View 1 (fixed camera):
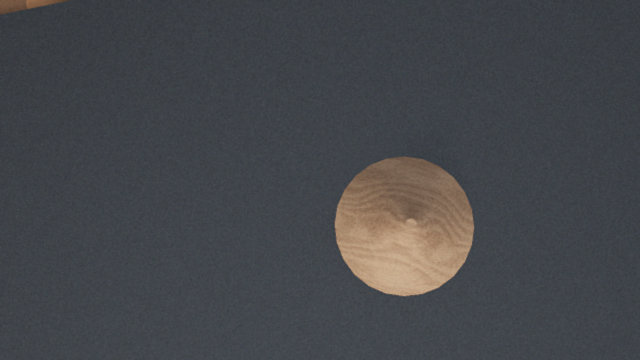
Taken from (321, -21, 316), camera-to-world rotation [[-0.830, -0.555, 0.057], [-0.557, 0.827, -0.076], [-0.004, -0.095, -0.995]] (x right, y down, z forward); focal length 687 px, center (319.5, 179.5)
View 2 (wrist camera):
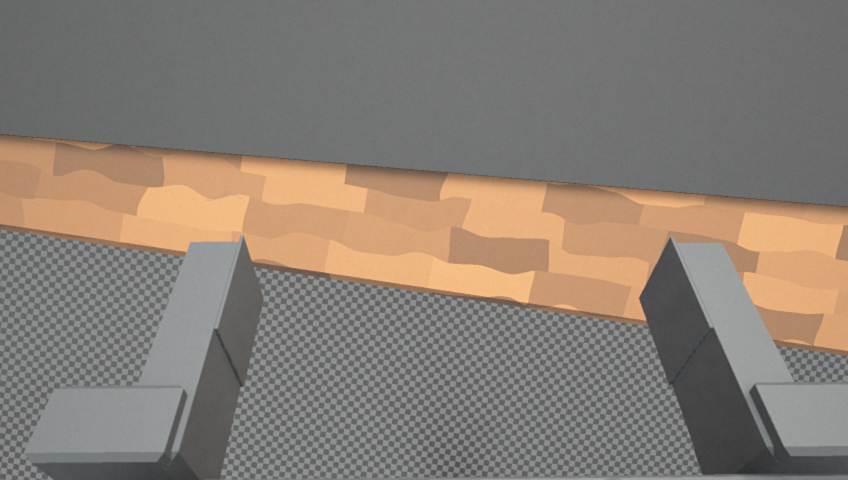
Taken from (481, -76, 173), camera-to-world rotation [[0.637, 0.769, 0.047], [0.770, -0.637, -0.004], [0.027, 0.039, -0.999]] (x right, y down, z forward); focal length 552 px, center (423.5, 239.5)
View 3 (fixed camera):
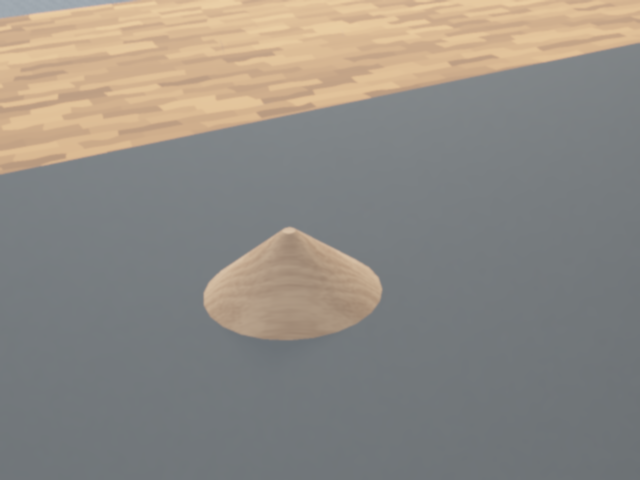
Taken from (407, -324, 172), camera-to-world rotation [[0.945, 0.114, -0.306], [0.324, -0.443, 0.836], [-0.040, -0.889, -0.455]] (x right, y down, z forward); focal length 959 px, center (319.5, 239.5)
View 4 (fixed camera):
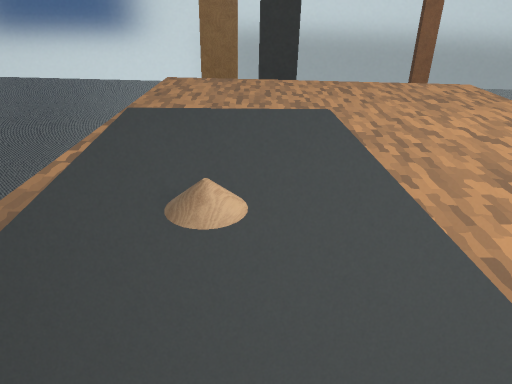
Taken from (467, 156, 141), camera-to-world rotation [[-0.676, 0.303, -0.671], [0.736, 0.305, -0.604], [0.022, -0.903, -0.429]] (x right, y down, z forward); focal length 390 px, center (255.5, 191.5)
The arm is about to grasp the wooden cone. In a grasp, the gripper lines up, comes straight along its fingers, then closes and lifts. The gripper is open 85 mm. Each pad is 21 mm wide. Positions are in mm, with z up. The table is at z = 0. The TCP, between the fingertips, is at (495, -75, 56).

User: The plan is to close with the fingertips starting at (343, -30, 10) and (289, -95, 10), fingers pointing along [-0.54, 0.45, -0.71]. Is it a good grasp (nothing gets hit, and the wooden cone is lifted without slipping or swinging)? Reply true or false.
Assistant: false
